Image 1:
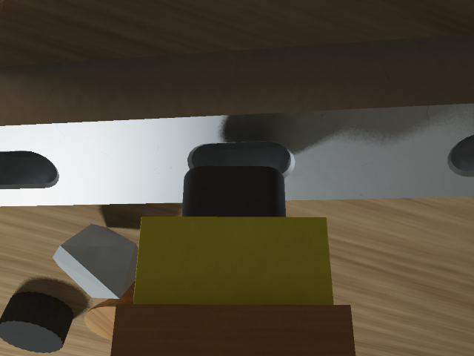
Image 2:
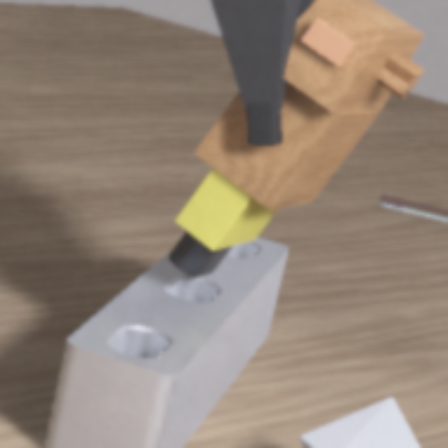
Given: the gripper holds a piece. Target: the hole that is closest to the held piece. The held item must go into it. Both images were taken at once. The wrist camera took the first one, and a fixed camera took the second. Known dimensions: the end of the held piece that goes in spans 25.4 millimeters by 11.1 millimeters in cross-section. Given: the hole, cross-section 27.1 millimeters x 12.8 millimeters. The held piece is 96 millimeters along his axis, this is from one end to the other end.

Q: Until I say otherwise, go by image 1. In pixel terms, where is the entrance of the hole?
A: (240, 163)
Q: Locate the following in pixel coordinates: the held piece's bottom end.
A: (234, 175)
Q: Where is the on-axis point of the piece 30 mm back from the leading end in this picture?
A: (233, 295)
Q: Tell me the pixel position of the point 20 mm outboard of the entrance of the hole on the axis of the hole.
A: (233, 219)
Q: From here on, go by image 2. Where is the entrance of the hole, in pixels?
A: (193, 288)
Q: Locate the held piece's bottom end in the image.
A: (190, 265)
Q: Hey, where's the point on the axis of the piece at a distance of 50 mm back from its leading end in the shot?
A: (285, 136)
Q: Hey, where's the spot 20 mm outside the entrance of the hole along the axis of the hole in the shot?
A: (207, 228)
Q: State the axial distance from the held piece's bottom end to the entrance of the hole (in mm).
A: 7.3 mm
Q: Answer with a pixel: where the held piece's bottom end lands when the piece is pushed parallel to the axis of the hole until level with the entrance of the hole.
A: (185, 287)
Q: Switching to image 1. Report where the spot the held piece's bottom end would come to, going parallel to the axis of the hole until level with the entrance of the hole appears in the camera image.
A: (236, 156)
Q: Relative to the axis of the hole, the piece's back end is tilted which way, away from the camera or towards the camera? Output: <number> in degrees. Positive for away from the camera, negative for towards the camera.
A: +21
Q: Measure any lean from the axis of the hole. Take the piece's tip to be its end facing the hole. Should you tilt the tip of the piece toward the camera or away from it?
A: away
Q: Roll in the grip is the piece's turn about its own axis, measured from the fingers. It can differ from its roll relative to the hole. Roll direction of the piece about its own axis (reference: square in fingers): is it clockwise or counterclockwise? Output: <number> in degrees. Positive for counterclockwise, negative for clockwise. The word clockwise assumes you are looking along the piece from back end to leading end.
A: -1
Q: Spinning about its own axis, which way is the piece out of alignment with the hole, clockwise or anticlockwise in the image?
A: It's out clockwise.
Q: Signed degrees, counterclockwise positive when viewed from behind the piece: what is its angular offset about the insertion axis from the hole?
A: -8
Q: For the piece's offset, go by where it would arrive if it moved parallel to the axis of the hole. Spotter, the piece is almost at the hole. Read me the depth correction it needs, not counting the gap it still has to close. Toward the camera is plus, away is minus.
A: -2.3 mm
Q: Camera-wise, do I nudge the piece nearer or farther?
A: farther
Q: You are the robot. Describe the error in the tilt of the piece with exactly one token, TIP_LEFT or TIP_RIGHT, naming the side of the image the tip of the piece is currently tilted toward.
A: TIP_LEFT
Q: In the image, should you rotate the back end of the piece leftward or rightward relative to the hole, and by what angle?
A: Leftward, 6°
